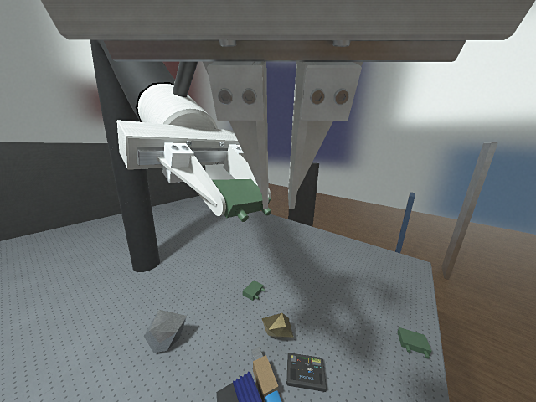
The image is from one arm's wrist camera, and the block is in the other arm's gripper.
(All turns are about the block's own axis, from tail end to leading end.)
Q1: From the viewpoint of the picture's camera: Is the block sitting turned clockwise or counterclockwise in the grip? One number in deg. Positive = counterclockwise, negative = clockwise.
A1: -7
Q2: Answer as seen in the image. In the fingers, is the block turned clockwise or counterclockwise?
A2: clockwise
